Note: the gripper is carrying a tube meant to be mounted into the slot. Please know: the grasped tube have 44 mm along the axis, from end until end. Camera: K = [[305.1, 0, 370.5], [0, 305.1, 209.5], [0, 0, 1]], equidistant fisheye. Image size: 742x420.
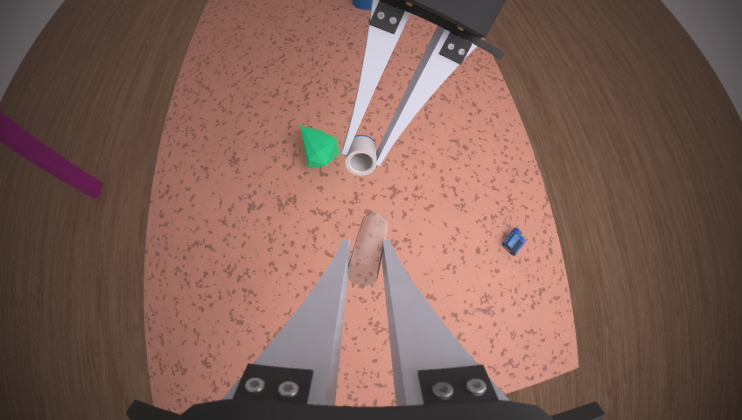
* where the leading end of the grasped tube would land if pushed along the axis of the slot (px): x=373, y=161
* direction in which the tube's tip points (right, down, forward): [0.15, -0.55, 0.82]
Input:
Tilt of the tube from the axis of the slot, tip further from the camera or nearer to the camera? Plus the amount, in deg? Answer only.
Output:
10° further
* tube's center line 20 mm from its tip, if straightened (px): x=375, y=249
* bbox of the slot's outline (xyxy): [350, 154, 372, 172]
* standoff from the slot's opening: 64.1 mm
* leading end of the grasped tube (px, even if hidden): x=374, y=223
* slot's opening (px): x=361, y=163
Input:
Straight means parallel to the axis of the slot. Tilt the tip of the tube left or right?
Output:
Left
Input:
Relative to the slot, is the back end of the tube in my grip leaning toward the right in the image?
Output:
No
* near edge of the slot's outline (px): x=360, y=154
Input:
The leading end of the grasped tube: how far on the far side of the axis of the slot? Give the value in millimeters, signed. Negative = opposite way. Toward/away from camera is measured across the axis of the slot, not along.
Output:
-1.3
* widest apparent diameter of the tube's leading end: 24 px
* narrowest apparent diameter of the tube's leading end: 19 px
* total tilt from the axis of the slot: 14°
